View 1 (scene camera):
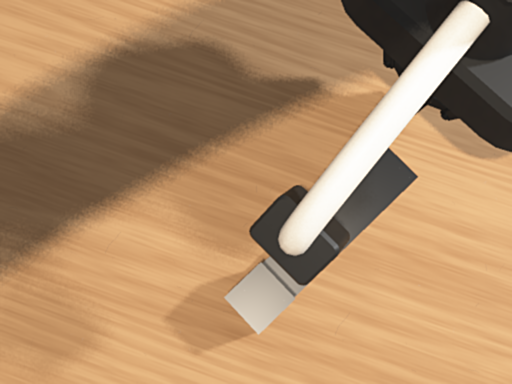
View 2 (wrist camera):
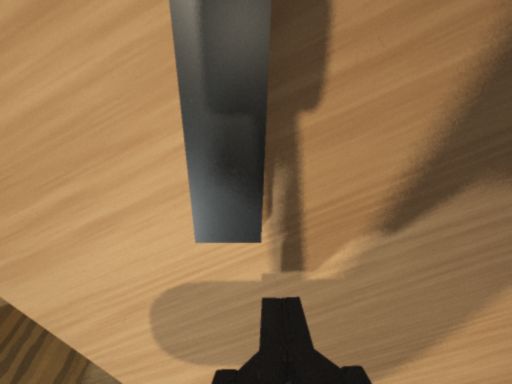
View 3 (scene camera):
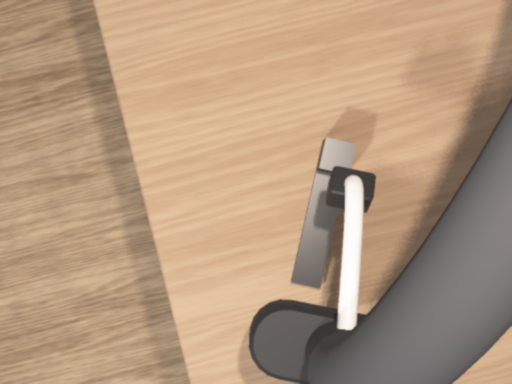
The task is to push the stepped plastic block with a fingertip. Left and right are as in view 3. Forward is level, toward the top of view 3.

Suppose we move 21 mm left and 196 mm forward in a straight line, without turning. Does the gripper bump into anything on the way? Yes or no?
Yes
